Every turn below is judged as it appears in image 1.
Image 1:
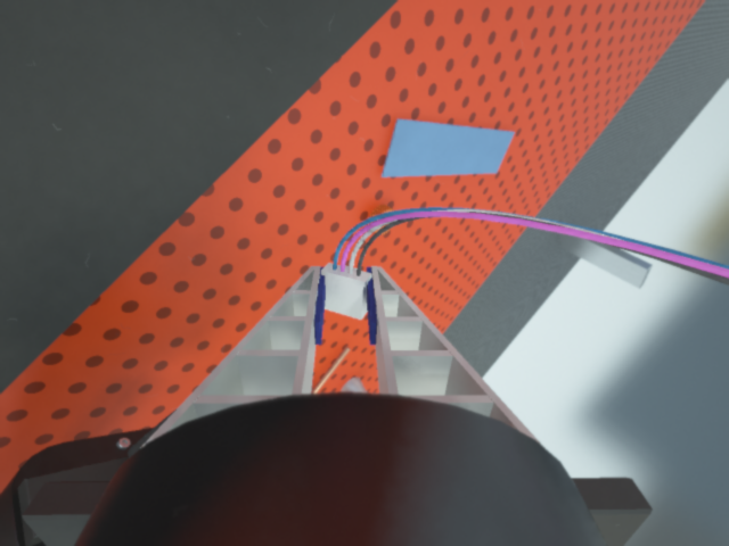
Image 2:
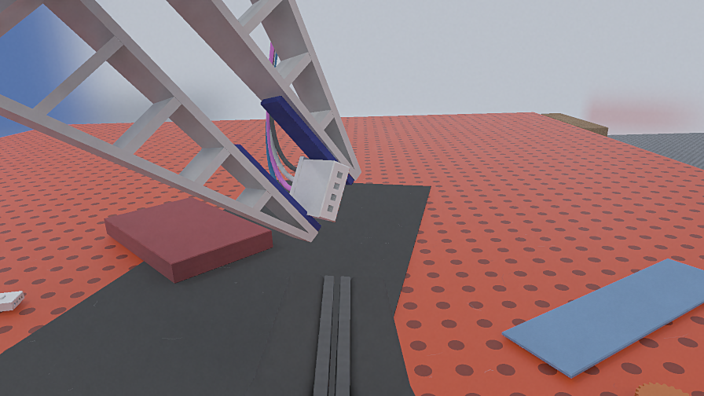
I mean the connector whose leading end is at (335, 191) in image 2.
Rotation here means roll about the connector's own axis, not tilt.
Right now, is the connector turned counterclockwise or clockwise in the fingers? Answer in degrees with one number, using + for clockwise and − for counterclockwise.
+24.7
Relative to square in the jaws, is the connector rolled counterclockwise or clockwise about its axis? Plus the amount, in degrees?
Clockwise, 24.7°
